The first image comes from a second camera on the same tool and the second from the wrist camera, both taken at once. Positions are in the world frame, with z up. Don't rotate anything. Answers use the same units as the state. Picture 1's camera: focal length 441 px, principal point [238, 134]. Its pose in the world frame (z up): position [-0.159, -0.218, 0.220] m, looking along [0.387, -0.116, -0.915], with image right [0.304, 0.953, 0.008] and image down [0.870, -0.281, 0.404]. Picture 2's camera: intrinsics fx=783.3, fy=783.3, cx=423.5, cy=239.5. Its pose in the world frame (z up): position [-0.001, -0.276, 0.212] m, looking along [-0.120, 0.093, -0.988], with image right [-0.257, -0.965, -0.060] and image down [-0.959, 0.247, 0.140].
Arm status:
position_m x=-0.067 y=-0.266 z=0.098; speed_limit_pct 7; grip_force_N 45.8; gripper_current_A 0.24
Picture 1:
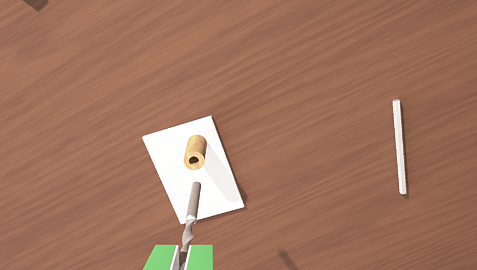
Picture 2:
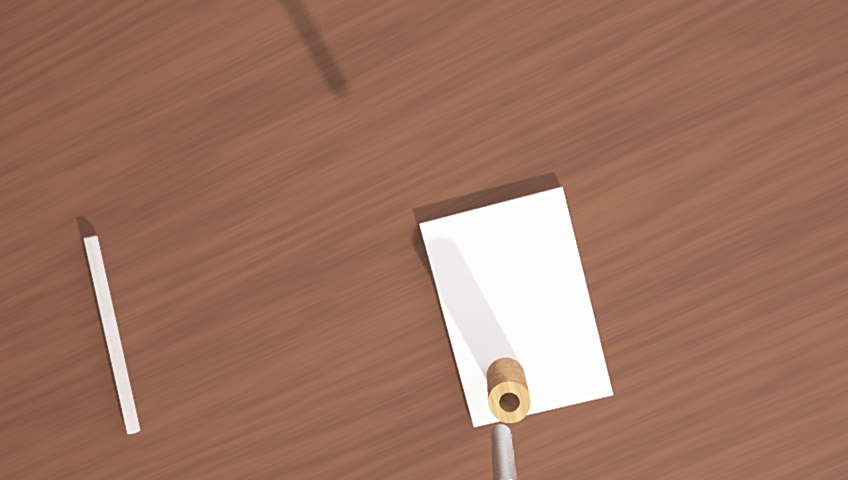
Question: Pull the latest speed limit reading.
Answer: 7%

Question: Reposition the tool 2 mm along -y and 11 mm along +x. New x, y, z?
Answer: x=-0.056 y=-0.268 z=0.098

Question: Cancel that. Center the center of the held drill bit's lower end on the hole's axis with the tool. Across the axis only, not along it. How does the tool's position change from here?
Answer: x=-0.002 y=-0.003 z=0.000
